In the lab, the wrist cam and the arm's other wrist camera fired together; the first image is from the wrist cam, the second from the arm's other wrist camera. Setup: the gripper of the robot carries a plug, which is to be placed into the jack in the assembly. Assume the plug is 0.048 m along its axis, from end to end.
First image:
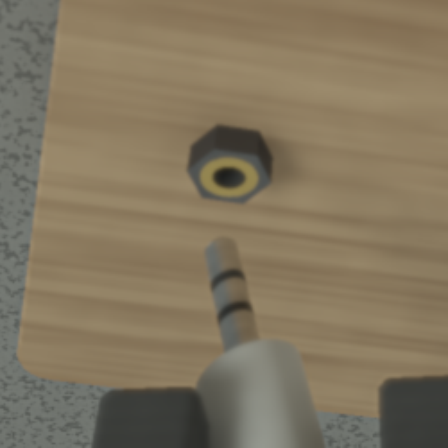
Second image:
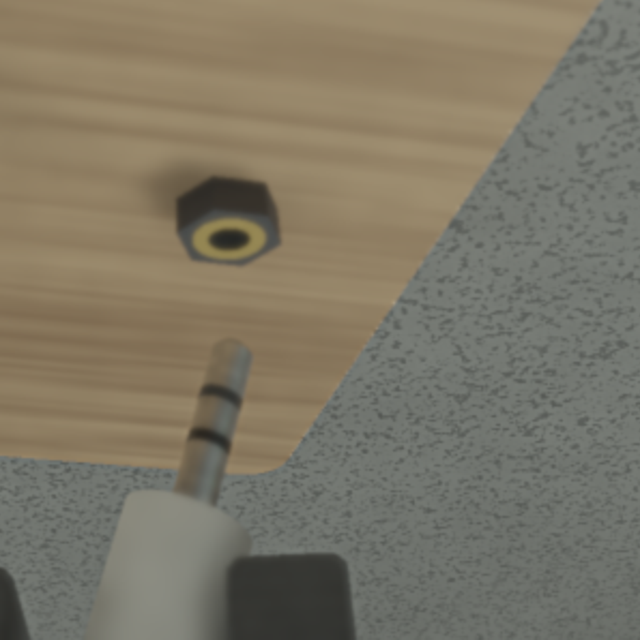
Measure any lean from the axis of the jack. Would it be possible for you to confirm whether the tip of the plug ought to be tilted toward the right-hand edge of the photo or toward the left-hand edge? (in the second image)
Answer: It ought to be tilted toward the left-hand edge.
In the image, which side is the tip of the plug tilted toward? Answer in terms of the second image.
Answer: Right
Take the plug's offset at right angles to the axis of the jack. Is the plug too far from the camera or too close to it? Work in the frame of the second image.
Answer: Too far from the camera, by 1 mm.
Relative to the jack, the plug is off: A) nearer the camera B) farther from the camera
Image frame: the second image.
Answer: B
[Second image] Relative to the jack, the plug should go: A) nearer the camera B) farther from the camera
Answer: A
